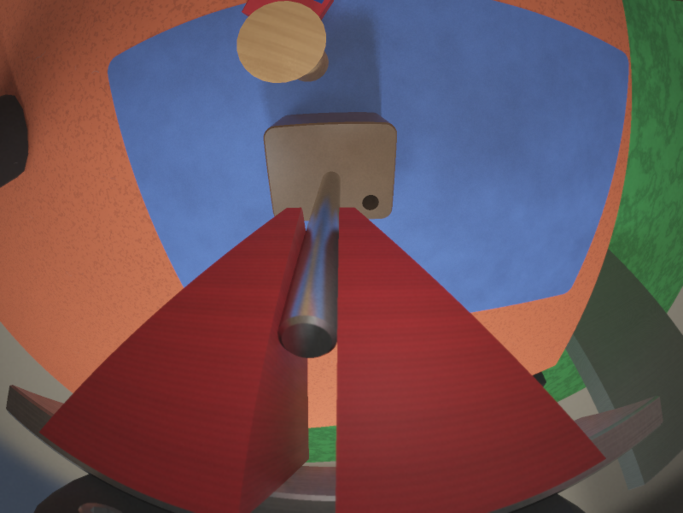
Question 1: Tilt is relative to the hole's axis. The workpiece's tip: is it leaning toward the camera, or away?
away
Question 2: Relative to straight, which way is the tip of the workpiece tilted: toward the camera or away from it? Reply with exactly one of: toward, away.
away
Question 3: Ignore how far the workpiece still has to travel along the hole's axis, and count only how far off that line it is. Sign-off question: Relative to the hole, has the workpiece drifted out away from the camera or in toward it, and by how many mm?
In toward the camera, 20.9 mm
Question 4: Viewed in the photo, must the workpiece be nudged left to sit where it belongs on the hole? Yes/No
No
